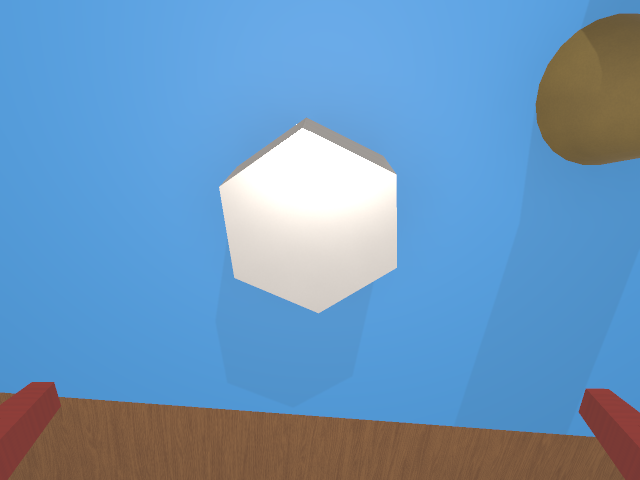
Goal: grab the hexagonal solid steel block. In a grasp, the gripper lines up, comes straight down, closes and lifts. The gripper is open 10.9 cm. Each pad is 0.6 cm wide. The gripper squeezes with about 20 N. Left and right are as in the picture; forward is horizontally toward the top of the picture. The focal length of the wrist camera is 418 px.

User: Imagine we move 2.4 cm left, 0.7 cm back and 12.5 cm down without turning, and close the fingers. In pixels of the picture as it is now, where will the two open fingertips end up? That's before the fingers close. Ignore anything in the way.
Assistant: (162, 223) and (383, 225)

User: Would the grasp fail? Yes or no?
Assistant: Yes

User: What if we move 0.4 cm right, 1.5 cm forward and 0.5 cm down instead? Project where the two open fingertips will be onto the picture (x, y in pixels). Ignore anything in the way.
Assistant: (72, 321) and (603, 327)

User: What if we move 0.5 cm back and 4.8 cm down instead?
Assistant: (149, 297) and (491, 301)

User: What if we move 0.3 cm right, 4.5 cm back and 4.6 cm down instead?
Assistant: (174, 401) and (486, 405)
